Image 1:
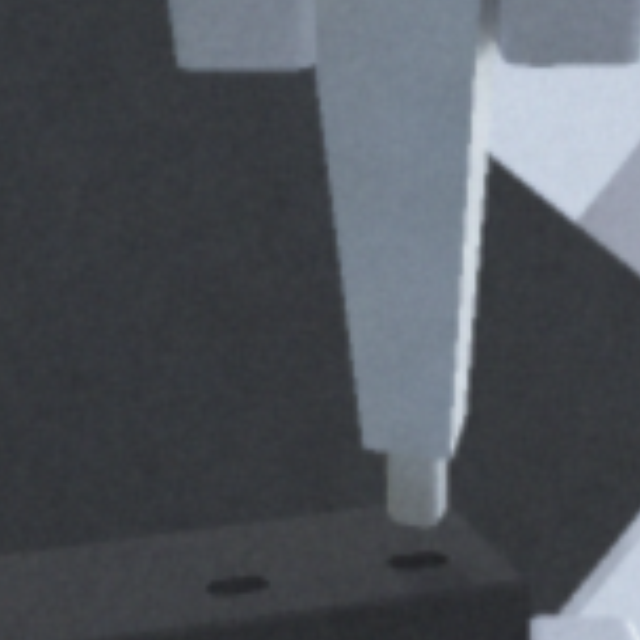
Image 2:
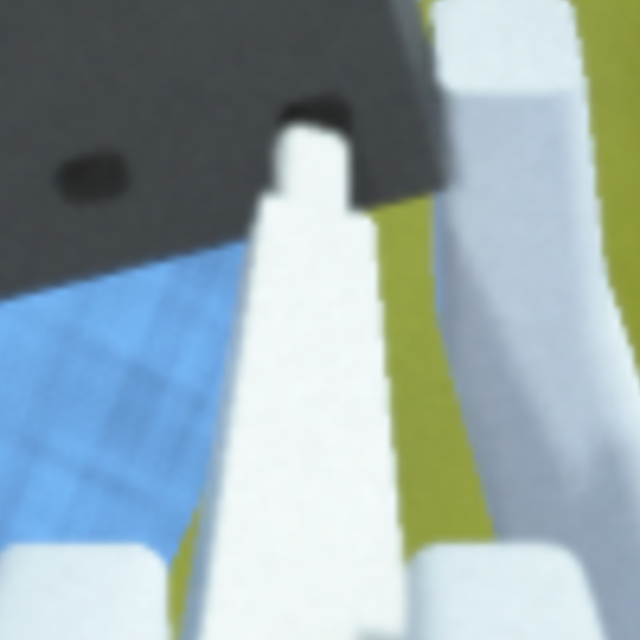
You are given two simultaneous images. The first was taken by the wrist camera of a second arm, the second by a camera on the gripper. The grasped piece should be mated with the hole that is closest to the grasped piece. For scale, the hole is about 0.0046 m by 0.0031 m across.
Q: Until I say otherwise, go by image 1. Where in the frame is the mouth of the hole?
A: x=417, y=560
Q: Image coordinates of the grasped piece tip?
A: x=415, y=515
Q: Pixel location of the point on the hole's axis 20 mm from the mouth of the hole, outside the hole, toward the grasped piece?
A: x=410, y=298
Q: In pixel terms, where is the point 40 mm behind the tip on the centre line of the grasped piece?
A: x=408, y=47
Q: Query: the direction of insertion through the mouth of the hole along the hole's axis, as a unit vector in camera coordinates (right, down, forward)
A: [0.04, 0.97, 0.22]
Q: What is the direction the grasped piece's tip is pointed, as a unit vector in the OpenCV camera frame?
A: [0.05, 0.83, 0.56]
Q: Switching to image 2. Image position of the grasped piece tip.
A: x=311, y=145
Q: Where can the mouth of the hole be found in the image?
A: x=314, y=123
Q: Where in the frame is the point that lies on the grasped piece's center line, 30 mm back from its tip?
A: x=294, y=528
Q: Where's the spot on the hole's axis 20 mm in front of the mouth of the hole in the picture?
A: x=305, y=248
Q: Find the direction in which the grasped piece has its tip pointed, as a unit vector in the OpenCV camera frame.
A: [0.04, -0.62, 0.78]
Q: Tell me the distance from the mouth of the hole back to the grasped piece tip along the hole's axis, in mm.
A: 4 mm
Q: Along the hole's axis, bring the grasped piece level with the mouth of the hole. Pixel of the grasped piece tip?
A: x=312, y=124
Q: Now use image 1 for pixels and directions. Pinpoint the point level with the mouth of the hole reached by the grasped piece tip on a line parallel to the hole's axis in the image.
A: x=416, y=561
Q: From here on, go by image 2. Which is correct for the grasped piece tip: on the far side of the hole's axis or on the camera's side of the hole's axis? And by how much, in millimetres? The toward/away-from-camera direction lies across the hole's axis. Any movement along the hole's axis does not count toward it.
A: 0 mm
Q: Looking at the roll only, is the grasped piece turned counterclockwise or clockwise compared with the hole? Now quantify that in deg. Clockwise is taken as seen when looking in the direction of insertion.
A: Clockwise, 31°
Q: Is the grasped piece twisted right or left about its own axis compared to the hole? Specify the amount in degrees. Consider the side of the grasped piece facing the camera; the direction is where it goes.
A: Right, 31°
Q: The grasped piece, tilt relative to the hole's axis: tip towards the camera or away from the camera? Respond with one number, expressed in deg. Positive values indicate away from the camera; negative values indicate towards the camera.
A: -21
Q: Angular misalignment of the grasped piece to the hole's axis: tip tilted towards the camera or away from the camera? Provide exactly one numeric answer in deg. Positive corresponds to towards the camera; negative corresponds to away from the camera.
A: 21
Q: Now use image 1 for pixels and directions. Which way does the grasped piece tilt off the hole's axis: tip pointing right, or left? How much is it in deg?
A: 0°
